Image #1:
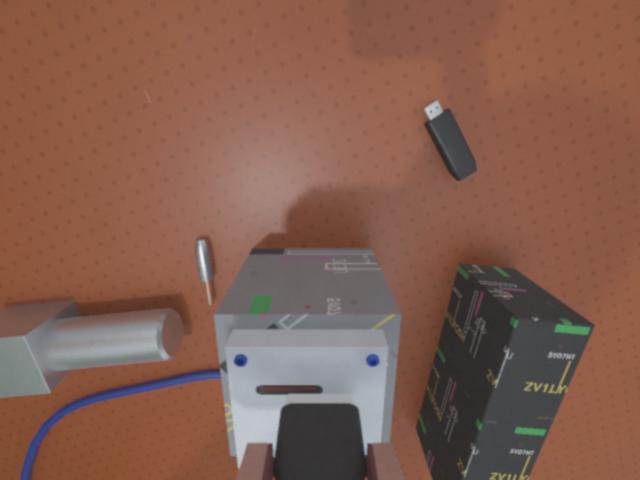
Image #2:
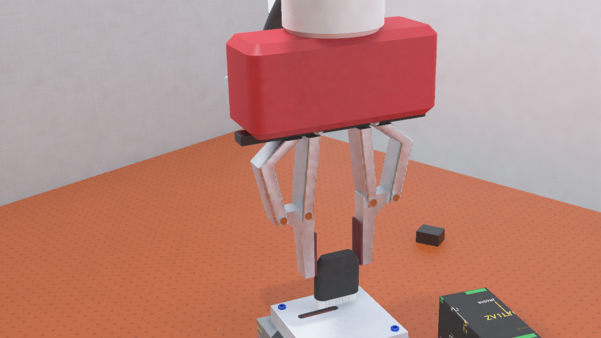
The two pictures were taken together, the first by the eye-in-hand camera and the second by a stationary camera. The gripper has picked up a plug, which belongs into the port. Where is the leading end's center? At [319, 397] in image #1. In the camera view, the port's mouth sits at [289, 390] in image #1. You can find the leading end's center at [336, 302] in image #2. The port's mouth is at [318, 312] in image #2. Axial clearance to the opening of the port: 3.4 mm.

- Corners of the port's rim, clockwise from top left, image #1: [255, 385], [322, 385], [322, 394], [256, 394]
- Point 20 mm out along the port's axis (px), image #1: [283, 435]
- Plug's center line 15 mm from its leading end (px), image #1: [319, 434]
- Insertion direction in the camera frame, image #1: [0.00, -0.32, 0.95]
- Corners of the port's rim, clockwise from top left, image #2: [297, 315], [335, 305], [339, 309], [300, 319]
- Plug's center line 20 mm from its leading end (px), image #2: [336, 274]
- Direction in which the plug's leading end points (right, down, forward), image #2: [0.00, 0.92, 0.39]
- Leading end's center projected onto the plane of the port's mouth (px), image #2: [336, 307]
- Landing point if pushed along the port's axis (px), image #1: [319, 390]
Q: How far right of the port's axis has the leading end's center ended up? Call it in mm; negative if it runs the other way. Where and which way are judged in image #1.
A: 12
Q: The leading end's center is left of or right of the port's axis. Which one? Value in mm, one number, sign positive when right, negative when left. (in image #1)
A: 12
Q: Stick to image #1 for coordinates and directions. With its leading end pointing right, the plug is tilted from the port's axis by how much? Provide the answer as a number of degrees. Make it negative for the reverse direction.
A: -0.3
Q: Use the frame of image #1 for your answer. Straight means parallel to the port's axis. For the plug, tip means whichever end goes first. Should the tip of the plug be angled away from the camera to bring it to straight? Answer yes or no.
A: yes
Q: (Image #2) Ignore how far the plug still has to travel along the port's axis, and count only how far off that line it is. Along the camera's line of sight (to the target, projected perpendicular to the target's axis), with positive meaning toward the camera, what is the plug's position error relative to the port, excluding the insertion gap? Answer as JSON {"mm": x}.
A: {"mm": -5}
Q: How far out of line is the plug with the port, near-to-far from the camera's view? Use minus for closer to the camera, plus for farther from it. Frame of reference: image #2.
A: +5 mm
